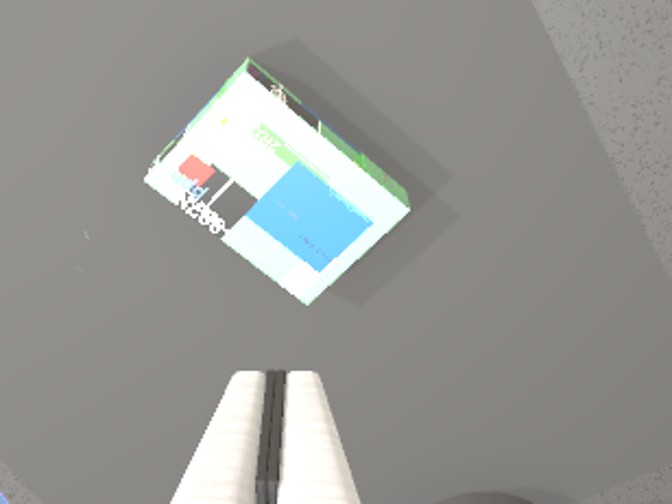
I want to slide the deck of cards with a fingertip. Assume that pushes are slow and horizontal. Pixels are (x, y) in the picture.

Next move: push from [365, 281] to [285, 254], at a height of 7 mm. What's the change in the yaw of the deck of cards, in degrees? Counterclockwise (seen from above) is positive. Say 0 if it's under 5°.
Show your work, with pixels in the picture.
In the picture, it goes mostly left.
The center of mass is at [279, 185].
The push's line passes below the center of mass.
Pushing left, below the center of mass, turns it clockwise.
Answer: -24
